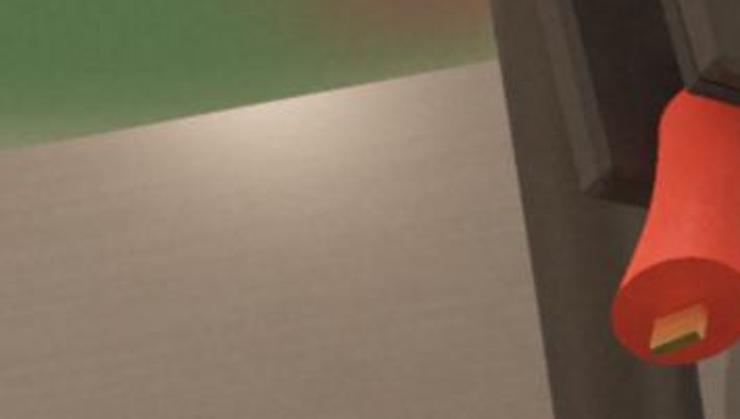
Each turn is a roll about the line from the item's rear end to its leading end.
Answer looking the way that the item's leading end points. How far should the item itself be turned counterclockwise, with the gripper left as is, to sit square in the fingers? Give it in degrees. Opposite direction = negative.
-23
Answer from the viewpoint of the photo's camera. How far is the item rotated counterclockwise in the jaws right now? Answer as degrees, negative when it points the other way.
-23
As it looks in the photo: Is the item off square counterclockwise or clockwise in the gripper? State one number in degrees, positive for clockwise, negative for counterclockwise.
23
